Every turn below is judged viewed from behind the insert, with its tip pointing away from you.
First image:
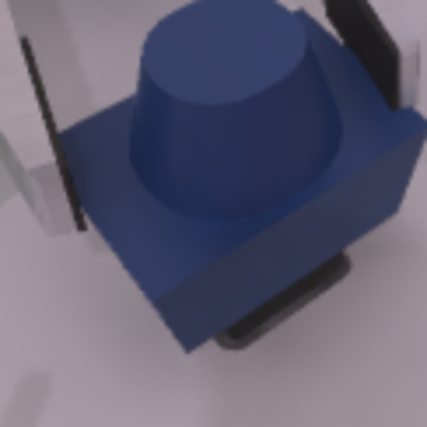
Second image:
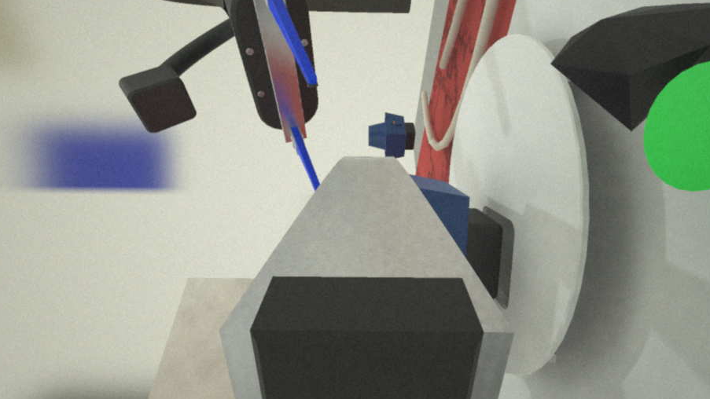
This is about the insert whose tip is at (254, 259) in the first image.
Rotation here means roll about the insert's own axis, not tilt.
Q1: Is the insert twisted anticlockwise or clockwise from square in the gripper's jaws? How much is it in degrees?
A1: 13° anticlockwise
